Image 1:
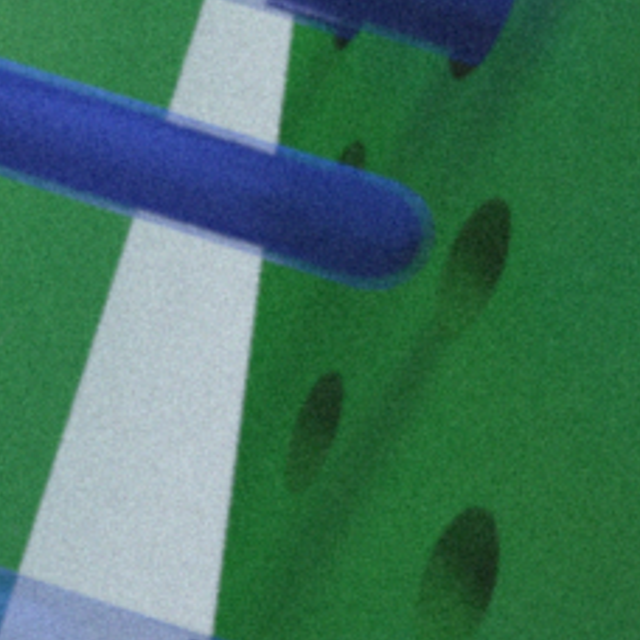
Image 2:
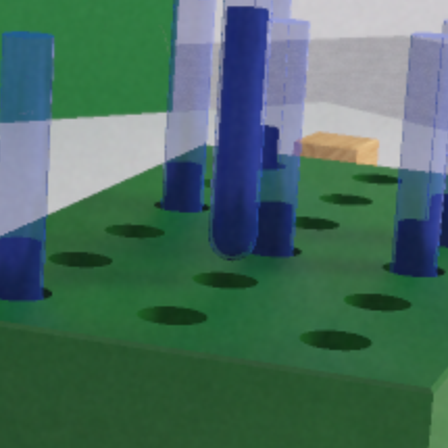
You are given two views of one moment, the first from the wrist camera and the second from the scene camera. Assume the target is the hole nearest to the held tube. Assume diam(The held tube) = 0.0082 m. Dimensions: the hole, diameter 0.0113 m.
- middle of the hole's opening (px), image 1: (471, 269)
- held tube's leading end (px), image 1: (427, 251)
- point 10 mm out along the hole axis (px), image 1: (341, 228)
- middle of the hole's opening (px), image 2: (225, 280)
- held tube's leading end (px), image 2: (231, 259)
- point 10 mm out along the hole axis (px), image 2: (229, 223)
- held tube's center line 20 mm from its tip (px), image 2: (238, 143)
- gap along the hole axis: 4 mm
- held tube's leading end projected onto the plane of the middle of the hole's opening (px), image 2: (229, 281)
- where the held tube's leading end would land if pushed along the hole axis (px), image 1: (477, 266)
